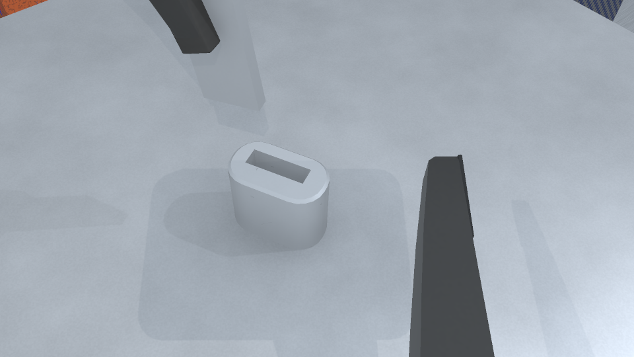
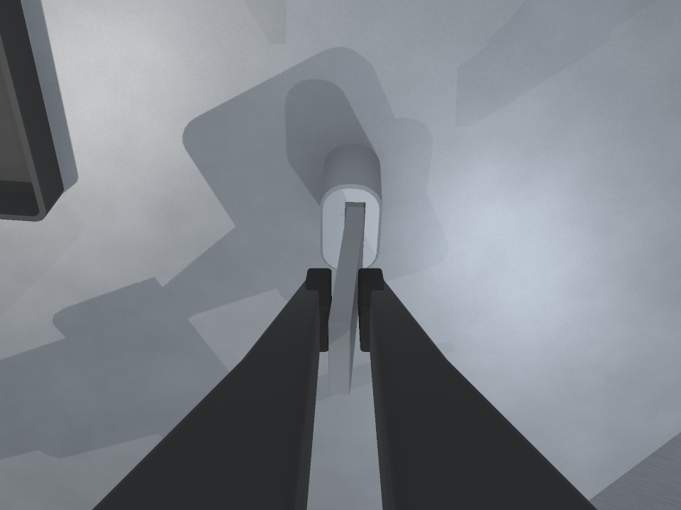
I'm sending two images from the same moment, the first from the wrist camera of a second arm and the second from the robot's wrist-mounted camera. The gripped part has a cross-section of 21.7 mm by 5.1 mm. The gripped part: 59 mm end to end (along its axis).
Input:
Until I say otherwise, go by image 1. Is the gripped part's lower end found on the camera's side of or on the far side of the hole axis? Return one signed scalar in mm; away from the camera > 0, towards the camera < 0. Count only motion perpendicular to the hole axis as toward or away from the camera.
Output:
8

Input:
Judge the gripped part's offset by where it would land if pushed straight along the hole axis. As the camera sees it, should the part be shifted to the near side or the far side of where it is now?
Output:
the near side

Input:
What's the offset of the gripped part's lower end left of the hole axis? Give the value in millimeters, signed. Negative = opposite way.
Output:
13

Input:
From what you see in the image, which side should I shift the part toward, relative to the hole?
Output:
The right

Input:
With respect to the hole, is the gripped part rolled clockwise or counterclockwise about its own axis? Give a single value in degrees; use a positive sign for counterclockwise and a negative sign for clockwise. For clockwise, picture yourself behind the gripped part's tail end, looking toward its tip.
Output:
1

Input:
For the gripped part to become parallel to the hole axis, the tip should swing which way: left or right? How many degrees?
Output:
Left, 7°

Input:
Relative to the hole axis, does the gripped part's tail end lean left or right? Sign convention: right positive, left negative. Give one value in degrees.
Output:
-7

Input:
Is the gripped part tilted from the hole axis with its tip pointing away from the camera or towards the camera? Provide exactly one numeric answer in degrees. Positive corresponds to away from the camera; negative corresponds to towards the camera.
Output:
0
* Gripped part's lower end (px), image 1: (234, 99)
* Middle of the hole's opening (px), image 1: (278, 166)
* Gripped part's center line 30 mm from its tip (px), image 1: (214, 28)
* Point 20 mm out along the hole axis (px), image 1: (276, 128)
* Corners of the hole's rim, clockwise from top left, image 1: (254, 149), (311, 169), (302, 183), (245, 162)
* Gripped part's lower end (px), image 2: (355, 237)
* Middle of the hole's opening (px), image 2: (354, 229)
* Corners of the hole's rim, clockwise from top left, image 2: (345, 201), (365, 202), (362, 256), (343, 255)
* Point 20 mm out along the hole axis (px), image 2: (353, 263)
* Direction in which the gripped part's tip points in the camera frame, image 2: [0.08, -0.51, 0.85]
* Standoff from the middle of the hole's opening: 27 mm
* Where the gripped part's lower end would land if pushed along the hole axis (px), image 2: (356, 192)
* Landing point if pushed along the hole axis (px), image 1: (240, 152)

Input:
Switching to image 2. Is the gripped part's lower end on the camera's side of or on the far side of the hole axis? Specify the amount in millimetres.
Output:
Camera's side, 16 mm

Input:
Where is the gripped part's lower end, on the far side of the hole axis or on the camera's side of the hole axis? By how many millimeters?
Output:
Camera's side, 16 mm

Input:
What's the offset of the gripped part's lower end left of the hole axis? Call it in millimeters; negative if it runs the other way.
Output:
0
